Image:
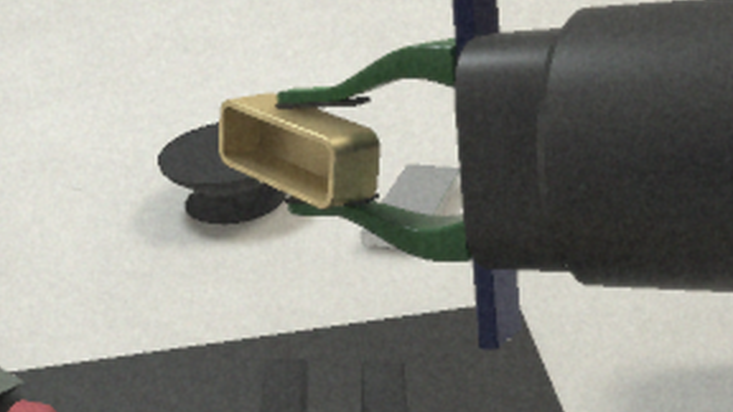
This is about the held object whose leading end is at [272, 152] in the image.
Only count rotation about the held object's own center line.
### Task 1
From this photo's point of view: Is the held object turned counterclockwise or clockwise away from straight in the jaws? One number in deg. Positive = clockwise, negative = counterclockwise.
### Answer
13
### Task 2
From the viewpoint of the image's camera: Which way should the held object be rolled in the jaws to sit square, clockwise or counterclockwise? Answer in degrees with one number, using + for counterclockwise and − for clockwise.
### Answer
13
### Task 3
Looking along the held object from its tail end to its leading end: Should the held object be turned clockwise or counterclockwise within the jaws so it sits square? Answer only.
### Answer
Clockwise
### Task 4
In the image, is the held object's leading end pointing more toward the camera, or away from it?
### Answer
Toward
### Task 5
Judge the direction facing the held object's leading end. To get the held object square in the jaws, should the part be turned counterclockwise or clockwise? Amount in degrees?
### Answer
Counterclockwise, 13°
